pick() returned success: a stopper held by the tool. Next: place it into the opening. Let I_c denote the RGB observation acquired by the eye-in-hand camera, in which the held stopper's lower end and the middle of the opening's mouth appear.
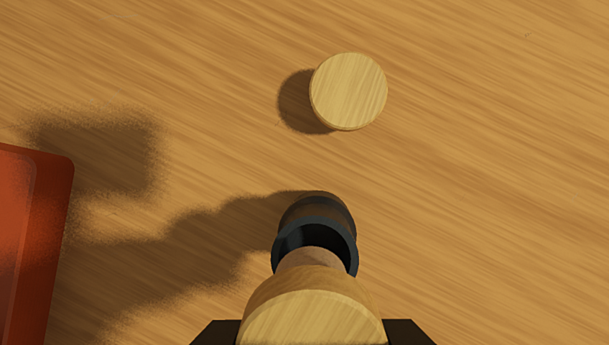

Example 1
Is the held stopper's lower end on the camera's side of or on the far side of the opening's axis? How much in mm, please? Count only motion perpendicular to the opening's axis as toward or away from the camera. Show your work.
Leading end at (310, 278), opening at (314, 259)
Gap along the axis ≈ 9.7 mm
Pushed straight in, it lands at (312, 268)
Its miss has a component of 9.4 px away from the camera
Scale that way ≈ 2.94 px/mm
Offset = 9.4 / 2.94 = 3.2 mm
Answer: 3.2 mm to the far side
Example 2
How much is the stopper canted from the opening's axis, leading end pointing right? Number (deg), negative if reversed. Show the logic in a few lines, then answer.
Leading end at (310, 278)
20 mm back along its center line: (311, 324)
If it were straight, that would be at (307, 307)
The difference has a component of 5.6 px right
At about 4.04 px/mm, that's 5.6 / 4.04 = 1.4 mm
Its rear end leans asin(1.4 / 20) = 4° that way, so its leading end points left
Answer: -4
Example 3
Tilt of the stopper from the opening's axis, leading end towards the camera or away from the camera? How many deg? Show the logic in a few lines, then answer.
Leading end at (310, 278)
20 mm back along its center line: (311, 324)
If it were straight, that would be at (307, 307)
The difference has a component of 17.6 px away from the camera
At about 3.97 px/mm, that's 17.6 / 3.97 = 4.4 mm
Its rear end leans asin(4.4 / 20) = 13° that way, so its leading end points towards the camera
Answer: 13° towards
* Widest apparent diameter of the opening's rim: 73 px
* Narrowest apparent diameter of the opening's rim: 71 px
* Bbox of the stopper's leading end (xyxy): [275, 246, 346, 309]
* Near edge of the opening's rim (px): (318, 223)
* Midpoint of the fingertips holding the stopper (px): (311, 326)
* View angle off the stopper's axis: 33°
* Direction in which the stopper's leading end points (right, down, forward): [0.01, -0.26, 0.97]
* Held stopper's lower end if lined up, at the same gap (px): (313, 268)
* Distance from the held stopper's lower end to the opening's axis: 3.2 mm
